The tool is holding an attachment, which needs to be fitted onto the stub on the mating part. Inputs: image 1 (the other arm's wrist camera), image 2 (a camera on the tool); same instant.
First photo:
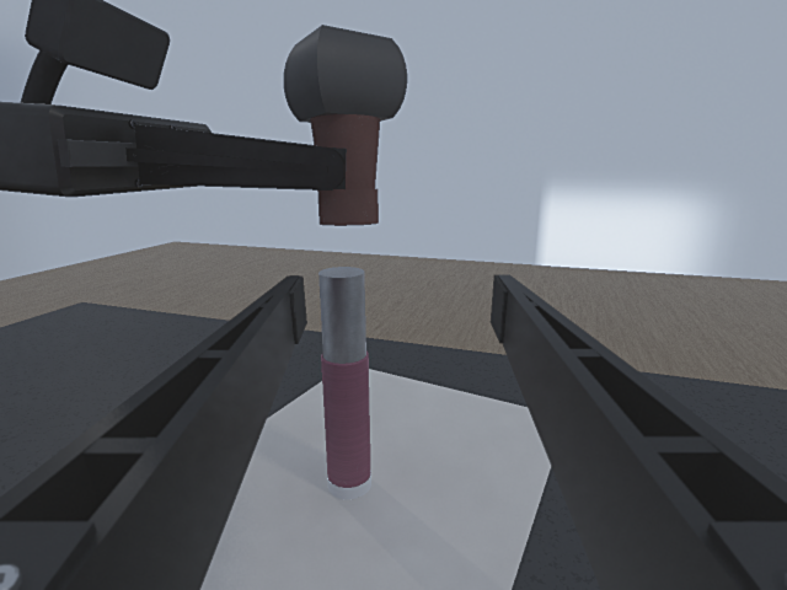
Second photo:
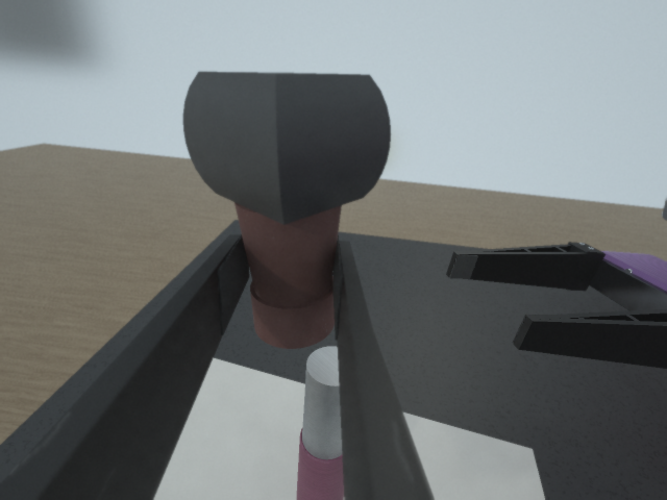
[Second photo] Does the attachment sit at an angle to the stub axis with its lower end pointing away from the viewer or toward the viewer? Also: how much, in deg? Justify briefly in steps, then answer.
If it were straight, the attachment would be seen about 53° from end-on
It's seen about 51° from end-on
Its rear end leans 53 - 51 = 2° toward the viewer, so its lower end points away from the viewer
Answer: Away, 2°
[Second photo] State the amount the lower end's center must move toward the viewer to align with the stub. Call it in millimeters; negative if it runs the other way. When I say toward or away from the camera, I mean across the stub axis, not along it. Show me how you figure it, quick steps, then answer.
The second photo: lower end at (295, 321), stub at (333, 364)
The first photo: lower end at (349, 223), stub at (341, 272)
Let g be the gap along the axis, d the offset away from the second photo's camera, and s the offset to the right in the second photo
s ≈ -18.3 mm
In the second photo it looks 15.7 mm out along the axis: 0.72 g + 0.69 d + 0.05 s = 15.7
In the first photo it looks 27.3 mm out along the axis: 0.97 g - 0.08 d - 0.23 s = 27.3
Solving: g = 23.7 mm, d = -0.7 mm
Answer: -0.7
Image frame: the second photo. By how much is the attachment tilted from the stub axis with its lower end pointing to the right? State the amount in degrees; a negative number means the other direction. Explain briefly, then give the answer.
Lower end at (295, 321)
50 mm back along its center line: (289, 210)
If it were straight, that would be at (299, 209)
The difference has a component of 9.2 px to the left
At about 2.77 px/mm, that's 9.2 / 2.77 = 3.3 mm
Its rear end leans asin(3.3 / 50) = 4° that way, so its lower end points to the right
Answer: +4
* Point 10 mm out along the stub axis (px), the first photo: (341, 254)
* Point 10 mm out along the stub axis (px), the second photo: (335, 347)
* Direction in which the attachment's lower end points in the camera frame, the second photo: [-0.02, 0.89, 0.45]
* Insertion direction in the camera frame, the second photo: [-0.08, 0.90, 0.43]
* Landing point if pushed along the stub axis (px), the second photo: (293, 363)
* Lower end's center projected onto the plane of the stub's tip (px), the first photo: (350, 264)
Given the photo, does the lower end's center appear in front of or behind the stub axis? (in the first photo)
Behind
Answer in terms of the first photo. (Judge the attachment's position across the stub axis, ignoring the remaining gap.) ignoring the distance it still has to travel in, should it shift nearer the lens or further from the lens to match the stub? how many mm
nearer the lens, 17.6 mm
